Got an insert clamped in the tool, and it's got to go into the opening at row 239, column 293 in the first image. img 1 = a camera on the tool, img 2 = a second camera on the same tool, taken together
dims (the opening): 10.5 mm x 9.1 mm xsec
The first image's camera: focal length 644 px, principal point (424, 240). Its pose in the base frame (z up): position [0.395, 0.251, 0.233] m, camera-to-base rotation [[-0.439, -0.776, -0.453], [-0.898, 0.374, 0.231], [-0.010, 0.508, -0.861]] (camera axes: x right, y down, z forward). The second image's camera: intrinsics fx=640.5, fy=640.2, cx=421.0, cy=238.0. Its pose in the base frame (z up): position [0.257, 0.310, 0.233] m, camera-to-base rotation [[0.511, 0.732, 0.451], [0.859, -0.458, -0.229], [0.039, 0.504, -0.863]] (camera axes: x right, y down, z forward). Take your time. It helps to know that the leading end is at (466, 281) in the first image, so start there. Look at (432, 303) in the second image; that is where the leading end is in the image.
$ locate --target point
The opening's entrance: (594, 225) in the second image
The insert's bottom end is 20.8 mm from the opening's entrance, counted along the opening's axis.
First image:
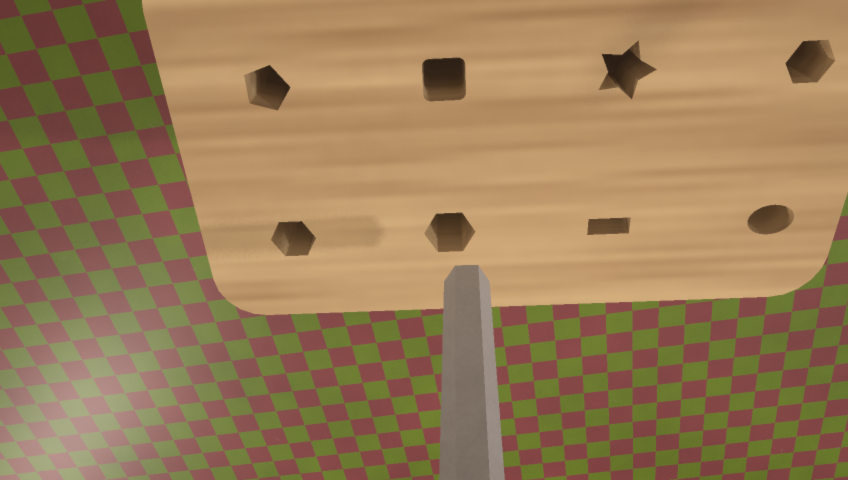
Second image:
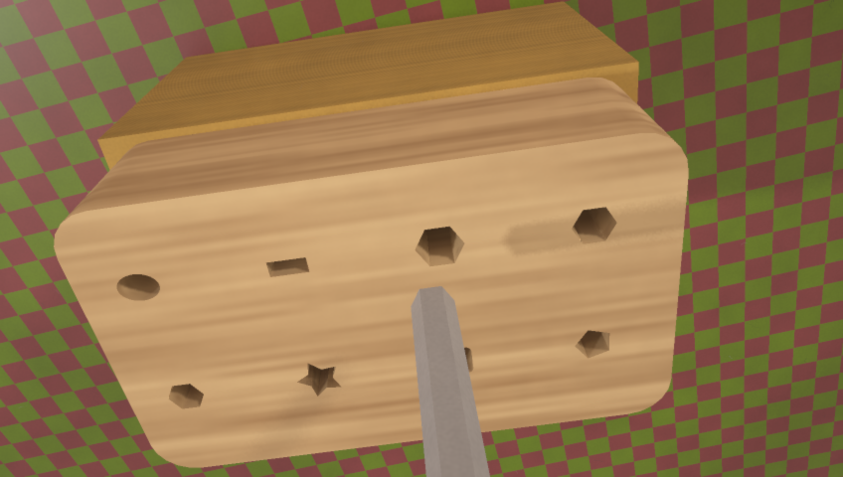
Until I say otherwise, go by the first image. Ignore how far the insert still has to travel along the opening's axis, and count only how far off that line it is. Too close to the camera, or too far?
Too close.

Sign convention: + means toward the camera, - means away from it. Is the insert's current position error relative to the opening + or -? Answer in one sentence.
The error is +.

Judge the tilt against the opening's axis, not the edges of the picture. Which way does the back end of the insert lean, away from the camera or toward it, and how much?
Away from the camera, 2 degrees.

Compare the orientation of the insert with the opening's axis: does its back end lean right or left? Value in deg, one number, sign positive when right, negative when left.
-1

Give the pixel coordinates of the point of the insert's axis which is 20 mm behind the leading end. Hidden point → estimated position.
(468, 350)

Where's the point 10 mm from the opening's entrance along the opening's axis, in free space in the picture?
(284, 262)

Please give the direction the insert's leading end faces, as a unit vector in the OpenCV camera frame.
[0.04, -0.54, 0.84]

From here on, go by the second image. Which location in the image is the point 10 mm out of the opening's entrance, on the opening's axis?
(606, 248)

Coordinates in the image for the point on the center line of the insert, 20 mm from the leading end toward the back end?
(441, 366)

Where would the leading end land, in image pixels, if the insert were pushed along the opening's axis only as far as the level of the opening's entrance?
(427, 250)

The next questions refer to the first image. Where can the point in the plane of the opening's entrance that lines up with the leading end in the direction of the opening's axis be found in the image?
(462, 229)
